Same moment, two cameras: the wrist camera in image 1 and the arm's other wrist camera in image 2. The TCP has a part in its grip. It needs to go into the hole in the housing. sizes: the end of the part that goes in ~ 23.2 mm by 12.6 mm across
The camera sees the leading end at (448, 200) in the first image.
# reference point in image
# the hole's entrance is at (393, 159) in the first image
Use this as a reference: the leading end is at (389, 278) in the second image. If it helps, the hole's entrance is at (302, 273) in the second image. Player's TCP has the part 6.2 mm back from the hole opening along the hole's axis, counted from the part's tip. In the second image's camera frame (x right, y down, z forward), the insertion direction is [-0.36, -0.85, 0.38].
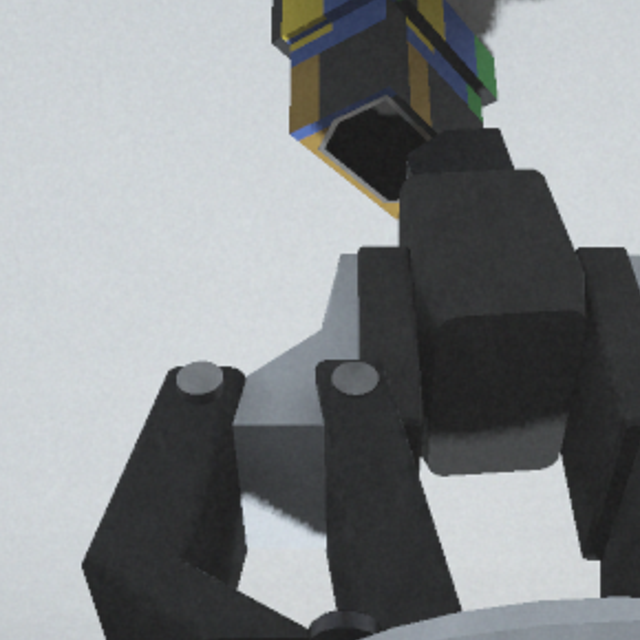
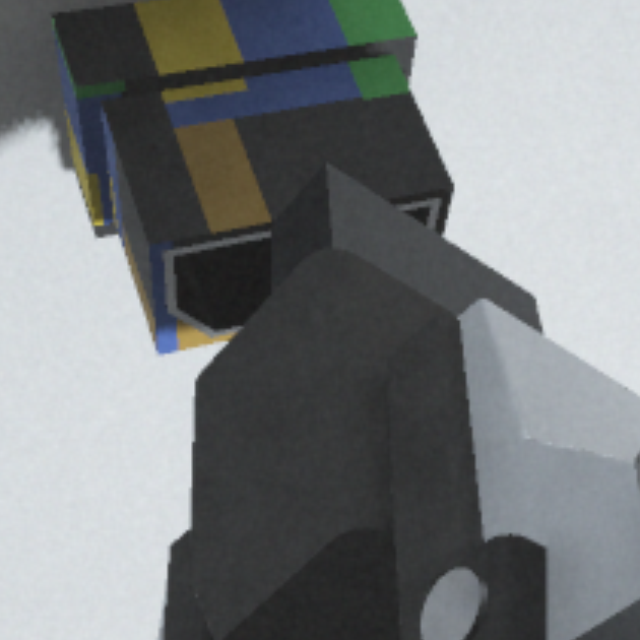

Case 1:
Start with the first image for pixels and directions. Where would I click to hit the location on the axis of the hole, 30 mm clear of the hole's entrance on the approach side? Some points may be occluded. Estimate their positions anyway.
(401, 346)
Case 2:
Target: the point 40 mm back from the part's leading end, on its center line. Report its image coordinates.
(501, 397)
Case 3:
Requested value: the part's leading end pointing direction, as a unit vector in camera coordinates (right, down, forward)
[-0.08, -0.68, 0.73]
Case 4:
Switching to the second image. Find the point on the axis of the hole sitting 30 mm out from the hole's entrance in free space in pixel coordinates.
(413, 560)
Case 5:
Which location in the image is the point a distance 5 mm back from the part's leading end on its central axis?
(394, 315)
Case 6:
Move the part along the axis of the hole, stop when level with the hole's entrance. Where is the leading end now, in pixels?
(366, 223)
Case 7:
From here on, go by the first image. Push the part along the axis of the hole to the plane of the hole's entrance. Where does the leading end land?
(446, 164)
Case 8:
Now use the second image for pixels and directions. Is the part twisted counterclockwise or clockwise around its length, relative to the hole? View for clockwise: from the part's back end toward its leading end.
clockwise
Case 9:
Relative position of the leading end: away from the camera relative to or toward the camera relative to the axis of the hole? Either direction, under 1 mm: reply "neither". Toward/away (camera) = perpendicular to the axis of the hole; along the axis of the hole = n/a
toward
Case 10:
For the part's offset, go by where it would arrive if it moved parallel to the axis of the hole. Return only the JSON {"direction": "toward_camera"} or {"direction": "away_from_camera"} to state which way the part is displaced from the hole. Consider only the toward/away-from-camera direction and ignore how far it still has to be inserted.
{"direction": "toward_camera"}
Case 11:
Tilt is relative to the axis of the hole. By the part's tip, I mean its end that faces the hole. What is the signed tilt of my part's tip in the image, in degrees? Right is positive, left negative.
11°
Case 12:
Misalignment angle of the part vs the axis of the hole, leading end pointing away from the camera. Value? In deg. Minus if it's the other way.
20
